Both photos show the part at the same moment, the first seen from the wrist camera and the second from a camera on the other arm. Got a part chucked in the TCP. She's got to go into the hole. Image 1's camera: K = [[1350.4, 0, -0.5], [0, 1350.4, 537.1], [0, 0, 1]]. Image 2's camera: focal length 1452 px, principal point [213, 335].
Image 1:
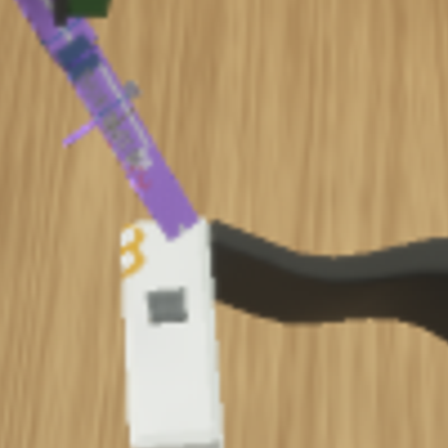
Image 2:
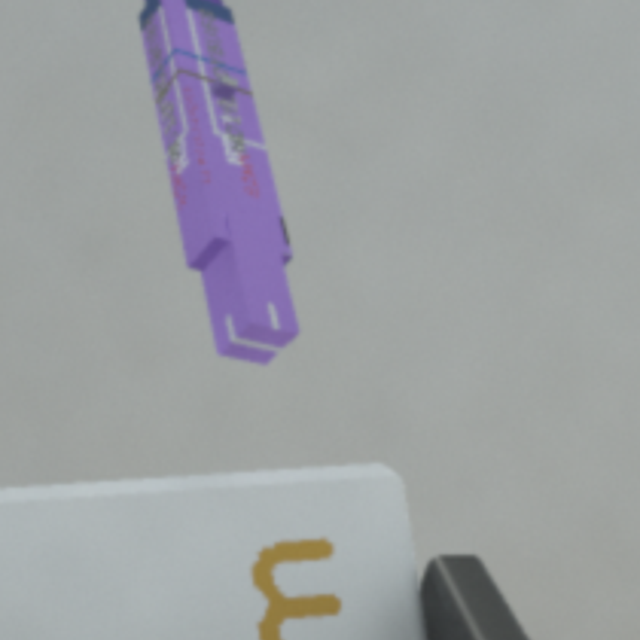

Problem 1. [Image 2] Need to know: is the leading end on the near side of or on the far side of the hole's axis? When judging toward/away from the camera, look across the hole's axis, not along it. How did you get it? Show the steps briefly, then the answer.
Image 2: leading end at [258, 344], hole at [193, 492]
Image 1: leading end at [177, 221], hole at [166, 306]
Let g be the gap along the axis, d the offset away from image 2's camera, and s the offset to the right in image 2
s ≈ 6.9 mm
In image 2 it looks 11.9 mm out along the axis: 0.97 g - 0.24 d + 0.01 s = 11.9
In image 1 it looks 2.9 mm across the axis (right is positive): -0.97 d + 0.24 s = 2.9
Solving: g = 11.9 mm, d = -1.3 mm
=> Near side
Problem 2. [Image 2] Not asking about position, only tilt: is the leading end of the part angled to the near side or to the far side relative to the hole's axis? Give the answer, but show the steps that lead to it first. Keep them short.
Leading end at [258, 344]
30 mm back along its center line: [202, 92]
If it were straight, that would be at [220, 40]
The difference has a component of 40.4 px to the far side
At about 5.46 px/mm, that's 40.4 / 5.46 = 7.4 mm
Its rear end leans asin(7.4 / 30) = 14° that way, so its leading end points to the near side
=> Near side
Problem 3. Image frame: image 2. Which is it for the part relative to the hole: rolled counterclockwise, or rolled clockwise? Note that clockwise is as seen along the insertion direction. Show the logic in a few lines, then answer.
Across its leading end, its midline runs from [233, 339] to [283, 350]
Matched to the hole, that would run from [229, 346] to [288, 342]
So it's rolled about 25° counterclockwise
=> Counterclockwise
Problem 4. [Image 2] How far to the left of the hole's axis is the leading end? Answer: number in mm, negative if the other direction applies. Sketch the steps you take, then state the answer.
Leading end at [258, 344], hole at [193, 492]
Gap along the axis ≈ 11.8 mm
Pushed straight in, it lands at [275, 479]
Its miss has a component of 83.6 px right
Scale that way ≈ 12.09 px/mm
Offset = 83.6 / 12.09 = 6.9 mm
=> -6.9
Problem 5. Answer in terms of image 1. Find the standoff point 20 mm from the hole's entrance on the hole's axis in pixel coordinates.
[157, 228]
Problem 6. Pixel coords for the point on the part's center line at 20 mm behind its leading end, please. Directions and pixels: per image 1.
[129, 141]
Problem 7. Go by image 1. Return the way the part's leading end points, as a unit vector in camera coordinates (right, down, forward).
[0.42, 0.32, 0.85]
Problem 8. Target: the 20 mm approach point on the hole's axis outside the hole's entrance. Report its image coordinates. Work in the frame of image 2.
[169, 271]
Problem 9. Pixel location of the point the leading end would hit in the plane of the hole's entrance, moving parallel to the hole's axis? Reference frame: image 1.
[181, 267]
